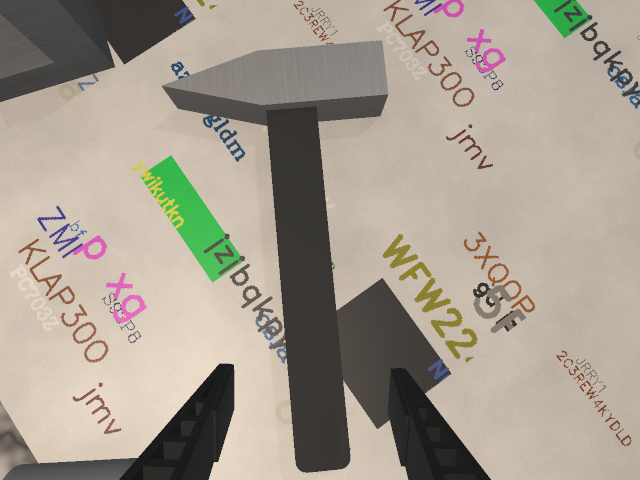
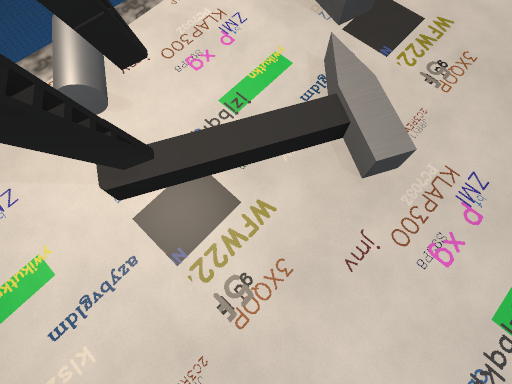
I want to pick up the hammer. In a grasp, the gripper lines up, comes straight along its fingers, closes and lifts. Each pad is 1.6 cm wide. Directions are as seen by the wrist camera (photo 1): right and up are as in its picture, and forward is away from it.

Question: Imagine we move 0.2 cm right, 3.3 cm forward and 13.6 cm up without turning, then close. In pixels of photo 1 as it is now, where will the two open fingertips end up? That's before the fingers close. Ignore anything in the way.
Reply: (253, 19) and (380, 23)

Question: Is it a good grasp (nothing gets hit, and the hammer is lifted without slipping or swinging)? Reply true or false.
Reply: false
